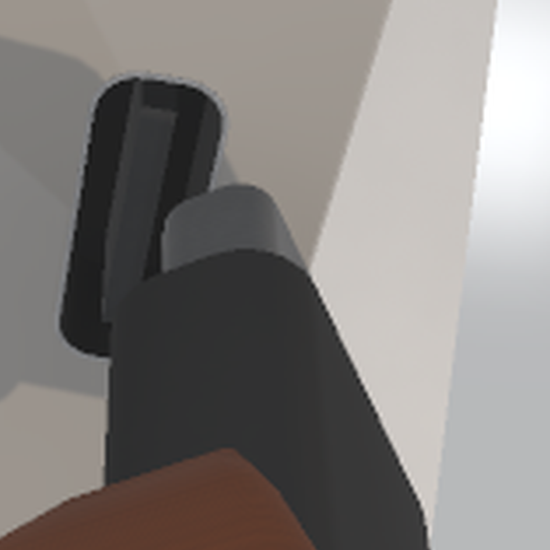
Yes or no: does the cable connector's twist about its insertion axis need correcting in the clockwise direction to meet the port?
Yes

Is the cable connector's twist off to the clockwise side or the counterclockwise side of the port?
counterclockwise

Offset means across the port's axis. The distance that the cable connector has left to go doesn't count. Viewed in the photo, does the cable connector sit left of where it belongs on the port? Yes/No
No

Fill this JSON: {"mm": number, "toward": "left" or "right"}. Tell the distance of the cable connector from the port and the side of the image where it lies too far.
{"mm": 8.1, "toward": "right"}

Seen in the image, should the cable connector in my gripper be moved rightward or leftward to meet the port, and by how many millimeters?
Leftward, 8.1 mm

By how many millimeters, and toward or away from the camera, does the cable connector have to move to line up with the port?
4.2 mm toward the camera.
